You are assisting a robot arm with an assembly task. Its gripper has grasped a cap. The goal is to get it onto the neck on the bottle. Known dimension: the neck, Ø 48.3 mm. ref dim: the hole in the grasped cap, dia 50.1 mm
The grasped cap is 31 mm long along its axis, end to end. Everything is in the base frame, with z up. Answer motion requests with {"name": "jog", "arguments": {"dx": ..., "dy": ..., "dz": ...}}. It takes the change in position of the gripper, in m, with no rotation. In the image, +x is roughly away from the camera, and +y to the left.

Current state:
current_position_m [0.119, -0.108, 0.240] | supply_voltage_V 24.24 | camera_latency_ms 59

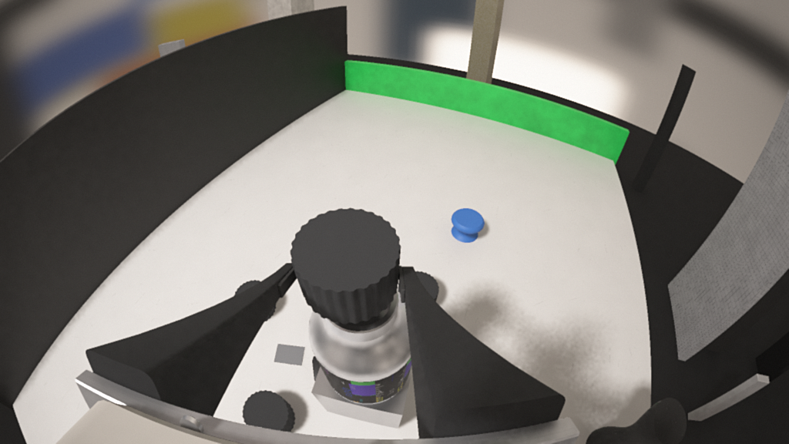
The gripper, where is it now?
[0.119, -0.108, 0.240]

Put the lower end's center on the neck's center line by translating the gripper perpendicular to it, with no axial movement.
{"name": "jog", "arguments": {"dx": 0.000, "dy": -0.005, "dz": 0.000}}

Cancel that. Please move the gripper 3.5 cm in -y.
{"name": "jog", "arguments": {"dx": 0.000, "dy": -0.035, "dz": 0.000}}
